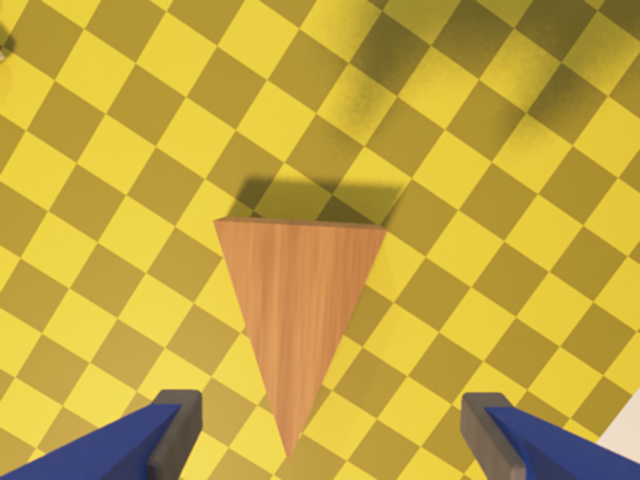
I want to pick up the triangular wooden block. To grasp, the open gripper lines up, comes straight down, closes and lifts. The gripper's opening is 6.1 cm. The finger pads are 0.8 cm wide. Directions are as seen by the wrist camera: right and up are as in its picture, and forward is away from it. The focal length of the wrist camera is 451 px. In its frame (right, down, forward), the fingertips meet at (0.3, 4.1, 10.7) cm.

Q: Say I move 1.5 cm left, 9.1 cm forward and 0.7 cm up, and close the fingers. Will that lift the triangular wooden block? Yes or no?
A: Yes
